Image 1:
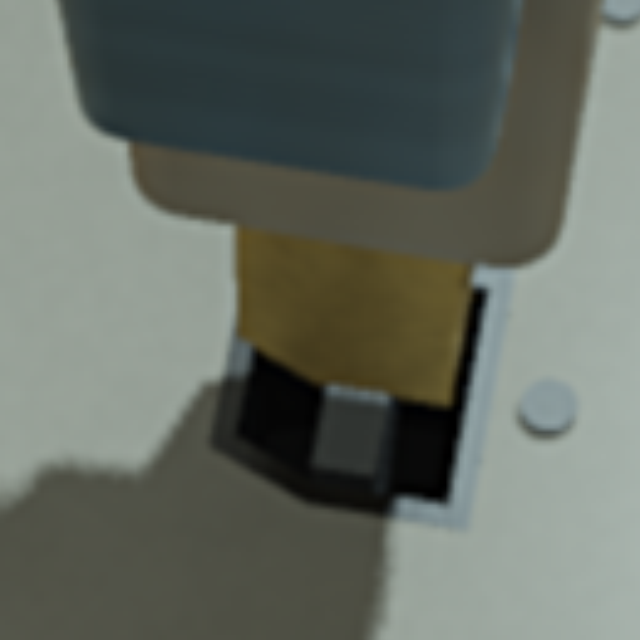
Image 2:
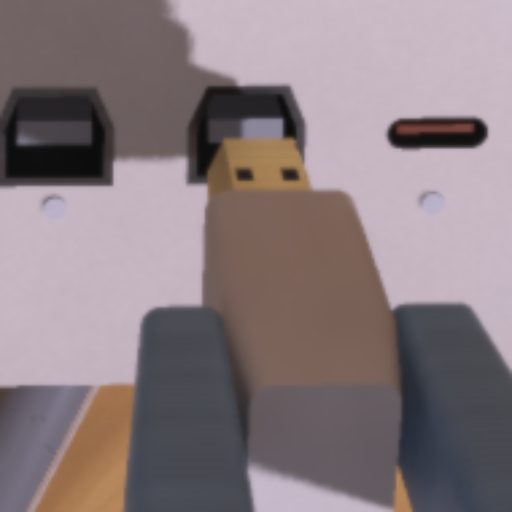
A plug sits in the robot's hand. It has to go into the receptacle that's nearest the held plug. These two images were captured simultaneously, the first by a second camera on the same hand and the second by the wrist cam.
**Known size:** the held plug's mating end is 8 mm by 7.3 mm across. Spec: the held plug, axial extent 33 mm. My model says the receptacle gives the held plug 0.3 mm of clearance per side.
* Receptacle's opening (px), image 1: [359, 378]
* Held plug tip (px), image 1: [360, 282]
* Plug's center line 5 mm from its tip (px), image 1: [363, 206]
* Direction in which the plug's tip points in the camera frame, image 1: [0.00, 0.24, 0.97]
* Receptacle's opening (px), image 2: [246, 135]
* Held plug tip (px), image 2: [256, 177]
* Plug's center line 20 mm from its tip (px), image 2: [292, 329]
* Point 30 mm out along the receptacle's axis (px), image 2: [300, 358]
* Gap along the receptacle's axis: 7 mm
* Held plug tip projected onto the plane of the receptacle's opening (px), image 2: [246, 134]
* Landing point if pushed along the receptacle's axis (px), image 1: [356, 379]

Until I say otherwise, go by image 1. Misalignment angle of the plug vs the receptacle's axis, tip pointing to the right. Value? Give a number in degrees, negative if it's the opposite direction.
0

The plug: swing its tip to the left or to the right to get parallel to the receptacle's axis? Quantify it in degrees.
0°

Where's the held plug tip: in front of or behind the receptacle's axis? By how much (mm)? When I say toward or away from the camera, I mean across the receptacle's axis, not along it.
0 mm

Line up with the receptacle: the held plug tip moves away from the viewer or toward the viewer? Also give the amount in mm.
0 mm
